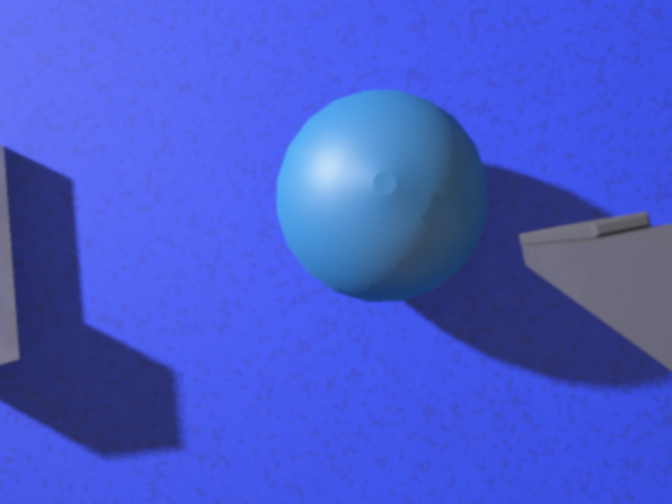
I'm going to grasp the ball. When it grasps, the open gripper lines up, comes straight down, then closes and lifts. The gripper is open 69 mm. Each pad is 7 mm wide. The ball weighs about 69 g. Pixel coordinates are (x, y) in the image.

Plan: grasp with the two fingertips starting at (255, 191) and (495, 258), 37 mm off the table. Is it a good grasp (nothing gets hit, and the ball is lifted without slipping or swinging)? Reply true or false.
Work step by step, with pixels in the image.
Way in: clear.
The fingers overlap it by 23 mm from their tips.
Width at the pads: 56 mm
Once gripped, the pads press on it about 20° from head-on.
Weight: about 69 g
Center of mass: (382, 196), 9 mm horizontally from the middle of where it's gripped
The pads can hold that.
Answer: true
